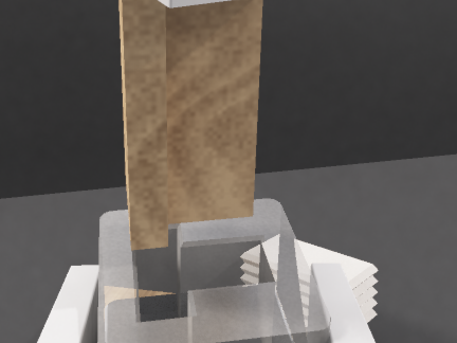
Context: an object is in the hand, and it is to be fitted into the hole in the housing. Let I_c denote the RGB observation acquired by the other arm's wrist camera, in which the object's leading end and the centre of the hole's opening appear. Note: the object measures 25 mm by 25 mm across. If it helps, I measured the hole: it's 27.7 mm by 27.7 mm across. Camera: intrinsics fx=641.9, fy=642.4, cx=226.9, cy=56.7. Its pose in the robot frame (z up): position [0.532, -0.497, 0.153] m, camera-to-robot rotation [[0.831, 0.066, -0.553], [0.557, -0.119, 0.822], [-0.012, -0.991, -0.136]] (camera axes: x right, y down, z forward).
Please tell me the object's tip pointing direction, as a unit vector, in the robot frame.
[-0.16, 0.17, -0.97]
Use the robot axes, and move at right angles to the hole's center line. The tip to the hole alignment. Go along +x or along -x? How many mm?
+x, 4.8 mm
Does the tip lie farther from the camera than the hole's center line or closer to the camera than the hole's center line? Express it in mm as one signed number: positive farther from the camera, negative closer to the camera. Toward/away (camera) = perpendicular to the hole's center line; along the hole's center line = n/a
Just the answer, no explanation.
+3.8
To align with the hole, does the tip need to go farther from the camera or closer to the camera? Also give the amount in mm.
closer, 3.8 mm
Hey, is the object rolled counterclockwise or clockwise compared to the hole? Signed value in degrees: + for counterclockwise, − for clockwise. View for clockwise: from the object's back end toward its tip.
+0.6
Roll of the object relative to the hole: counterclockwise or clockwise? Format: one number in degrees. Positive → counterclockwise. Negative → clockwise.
+0.6
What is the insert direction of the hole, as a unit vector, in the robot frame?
[-0.16, 0.17, -0.97]
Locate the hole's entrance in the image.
(203, 263)
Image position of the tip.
(188, 206)
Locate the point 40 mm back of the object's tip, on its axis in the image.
(189, 23)
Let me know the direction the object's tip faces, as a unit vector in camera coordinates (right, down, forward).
[-0.02, 0.93, 0.36]
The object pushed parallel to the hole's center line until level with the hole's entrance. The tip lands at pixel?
(188, 251)
